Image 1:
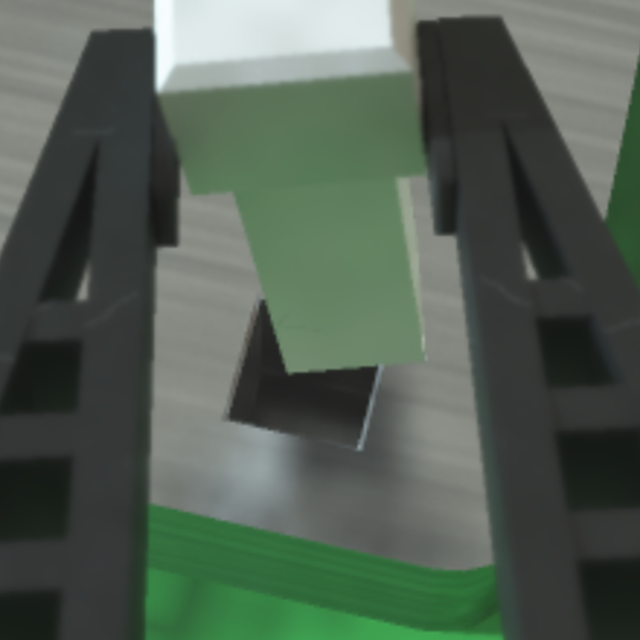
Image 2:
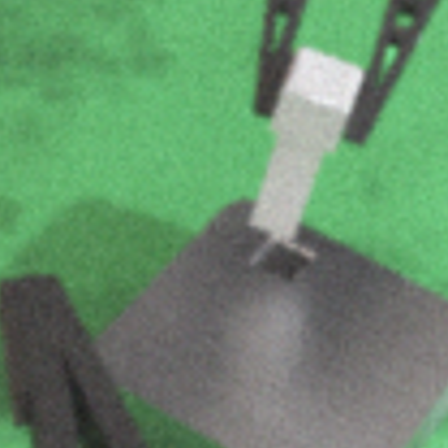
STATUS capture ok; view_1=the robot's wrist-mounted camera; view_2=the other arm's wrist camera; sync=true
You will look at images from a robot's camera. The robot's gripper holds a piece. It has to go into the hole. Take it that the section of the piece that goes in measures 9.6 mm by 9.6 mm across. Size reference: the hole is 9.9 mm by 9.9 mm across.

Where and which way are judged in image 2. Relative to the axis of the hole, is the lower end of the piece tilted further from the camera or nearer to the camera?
further
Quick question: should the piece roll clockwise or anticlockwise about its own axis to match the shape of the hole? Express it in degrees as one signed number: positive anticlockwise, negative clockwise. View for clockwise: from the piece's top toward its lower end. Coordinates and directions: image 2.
-16
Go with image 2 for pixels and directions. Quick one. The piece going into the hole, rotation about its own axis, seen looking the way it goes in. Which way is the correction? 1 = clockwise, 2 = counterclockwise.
1
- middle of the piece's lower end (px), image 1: (353, 304)
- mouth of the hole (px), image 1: (309, 370)
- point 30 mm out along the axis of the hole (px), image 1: (314, 191)
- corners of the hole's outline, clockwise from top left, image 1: (261, 296), (388, 325), (358, 445), (227, 416)
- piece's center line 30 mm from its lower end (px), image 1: (304, 84)
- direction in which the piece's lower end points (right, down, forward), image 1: [0.05, 0.47, 0.88]
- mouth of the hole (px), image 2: (283, 259)
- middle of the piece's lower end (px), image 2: (276, 216)
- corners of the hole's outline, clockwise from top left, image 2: (275, 236), (313, 256), (290, 282), (252, 261)
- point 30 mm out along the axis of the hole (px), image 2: (300, 158)
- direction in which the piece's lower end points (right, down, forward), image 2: [-0.09, 0.55, 0.83]
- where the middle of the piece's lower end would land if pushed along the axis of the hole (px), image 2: (270, 255)
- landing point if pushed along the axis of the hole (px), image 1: (348, 368)
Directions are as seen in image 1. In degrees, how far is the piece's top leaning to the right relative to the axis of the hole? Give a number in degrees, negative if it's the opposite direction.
-7
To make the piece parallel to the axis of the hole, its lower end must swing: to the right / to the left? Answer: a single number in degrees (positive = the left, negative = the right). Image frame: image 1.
7
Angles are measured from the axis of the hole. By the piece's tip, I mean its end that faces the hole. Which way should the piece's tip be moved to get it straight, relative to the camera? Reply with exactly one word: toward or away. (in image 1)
away
